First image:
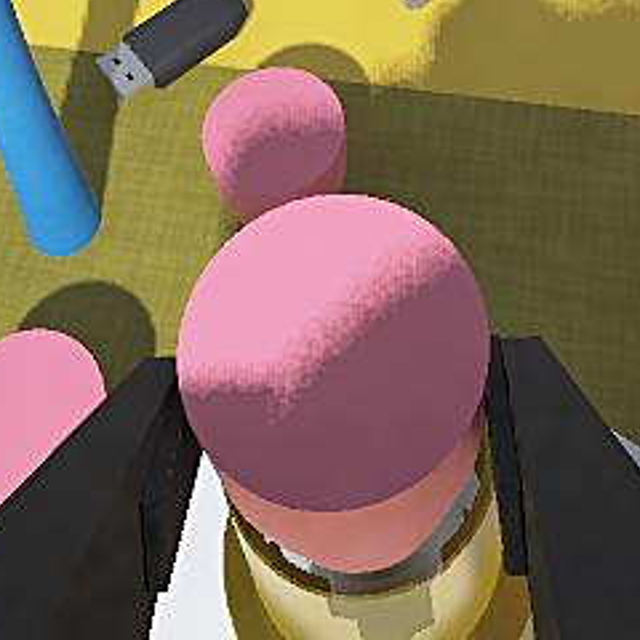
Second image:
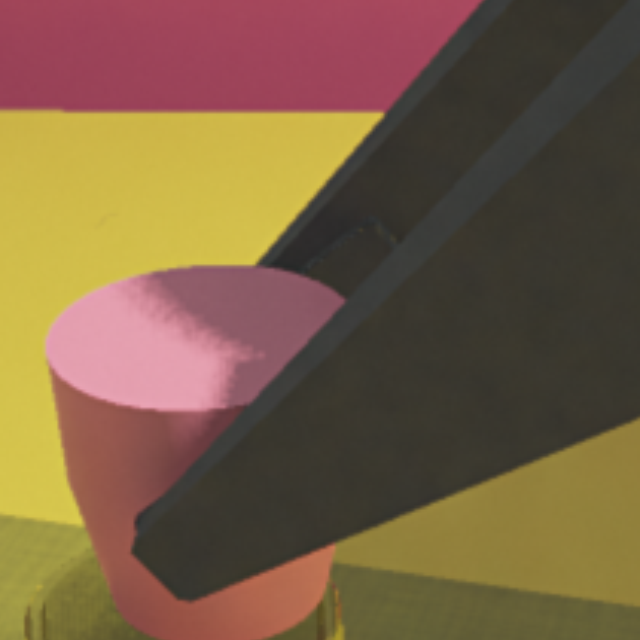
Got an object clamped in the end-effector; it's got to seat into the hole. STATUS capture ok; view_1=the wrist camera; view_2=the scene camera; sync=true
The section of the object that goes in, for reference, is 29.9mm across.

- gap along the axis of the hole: 3.3 mm
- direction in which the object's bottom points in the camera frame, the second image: [0.06, 0.94, 0.35]
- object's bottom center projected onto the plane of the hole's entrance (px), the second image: (220, 610)
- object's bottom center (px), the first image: (356, 461)
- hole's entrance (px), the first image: (358, 434)
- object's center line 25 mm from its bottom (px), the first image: (336, 360)
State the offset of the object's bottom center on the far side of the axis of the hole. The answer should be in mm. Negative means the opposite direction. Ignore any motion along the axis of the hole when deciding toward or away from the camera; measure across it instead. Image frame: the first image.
-4.0
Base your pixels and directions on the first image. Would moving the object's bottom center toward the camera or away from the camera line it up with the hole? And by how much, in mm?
away, 4.0 mm
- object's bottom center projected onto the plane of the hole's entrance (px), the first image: (359, 472)
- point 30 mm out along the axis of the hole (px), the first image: (337, 318)
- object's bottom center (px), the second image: (219, 584)
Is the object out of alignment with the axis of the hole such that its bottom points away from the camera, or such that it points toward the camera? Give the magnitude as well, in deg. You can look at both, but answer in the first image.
toward, 1°
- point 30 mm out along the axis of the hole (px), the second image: (169, 357)
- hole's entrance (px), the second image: (182, 609)
